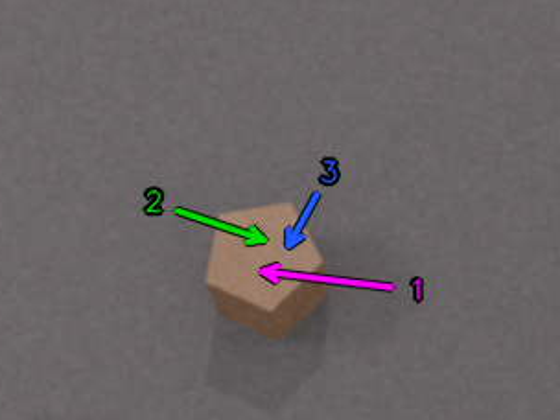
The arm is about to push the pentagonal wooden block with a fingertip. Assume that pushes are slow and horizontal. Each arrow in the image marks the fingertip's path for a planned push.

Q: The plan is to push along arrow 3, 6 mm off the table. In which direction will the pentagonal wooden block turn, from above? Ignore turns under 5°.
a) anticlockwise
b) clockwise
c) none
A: c
